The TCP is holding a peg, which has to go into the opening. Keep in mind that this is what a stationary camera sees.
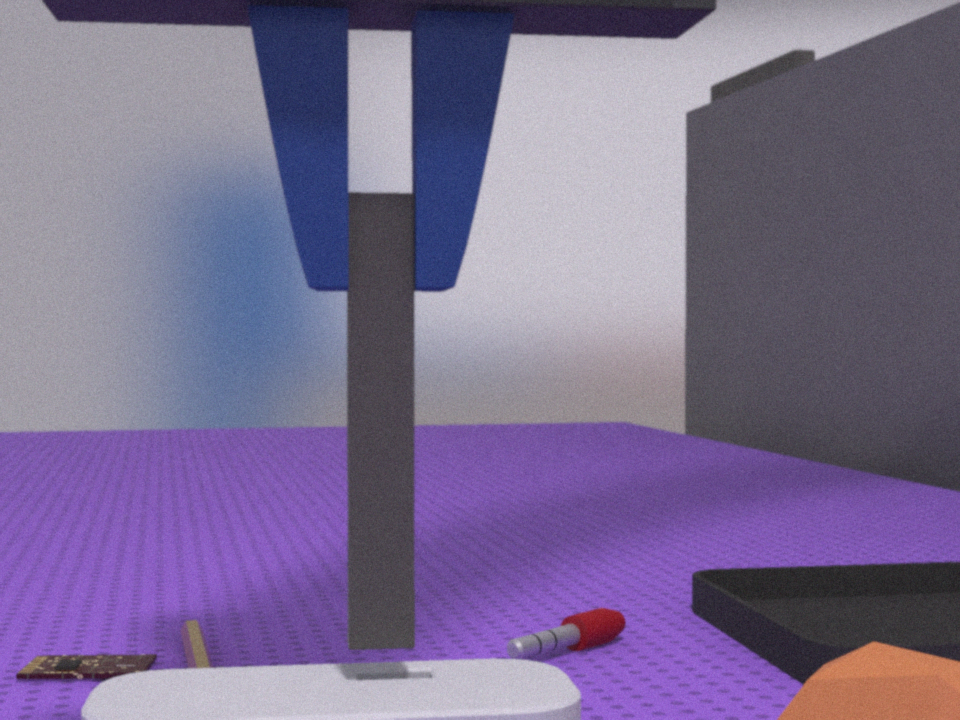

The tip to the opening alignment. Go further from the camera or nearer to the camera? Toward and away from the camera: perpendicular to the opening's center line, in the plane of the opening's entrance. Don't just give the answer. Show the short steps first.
Tip at (381, 646), opening at (395, 673)
Gap along the axis ≈ 5.5 mm
Pushed straight in, it lands at (381, 678)
Its miss has a component of 4.6 px nearer to the camera
Scale that way ≈ 1.46 px/mm
Offset = 4.6 / 1.46 = 3.2 mm
Answer: Further
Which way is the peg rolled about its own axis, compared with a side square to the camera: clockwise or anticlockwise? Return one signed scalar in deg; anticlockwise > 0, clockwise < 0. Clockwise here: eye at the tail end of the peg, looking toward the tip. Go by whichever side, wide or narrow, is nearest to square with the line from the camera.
4
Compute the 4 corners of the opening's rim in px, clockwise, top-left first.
(357, 670), (429, 668), (433, 677), (359, 679)
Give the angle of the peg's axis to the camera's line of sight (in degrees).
77
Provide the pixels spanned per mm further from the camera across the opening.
1.4
